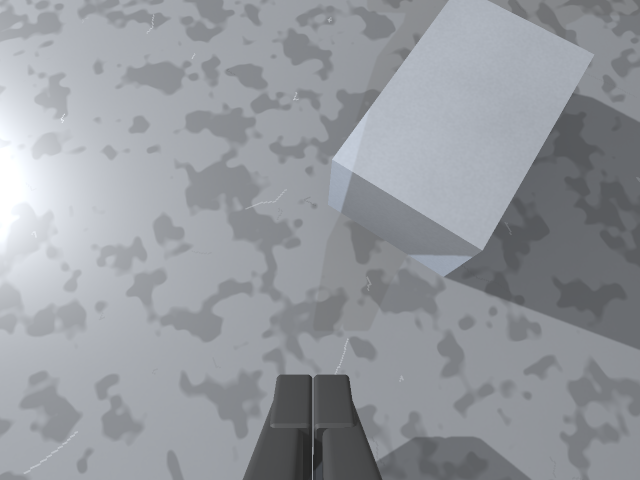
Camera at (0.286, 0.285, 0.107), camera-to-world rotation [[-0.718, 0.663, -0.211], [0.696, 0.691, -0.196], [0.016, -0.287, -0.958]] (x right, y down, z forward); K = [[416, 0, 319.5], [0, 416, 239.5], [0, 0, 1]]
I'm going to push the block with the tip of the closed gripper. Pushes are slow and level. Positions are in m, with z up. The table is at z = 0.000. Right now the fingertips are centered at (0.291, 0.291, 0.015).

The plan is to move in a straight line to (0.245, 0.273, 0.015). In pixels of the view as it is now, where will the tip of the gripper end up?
(400, 201)

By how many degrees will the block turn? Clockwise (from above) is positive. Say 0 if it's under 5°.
0

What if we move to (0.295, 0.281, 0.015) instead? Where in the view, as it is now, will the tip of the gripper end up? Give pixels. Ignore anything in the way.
(265, 379)
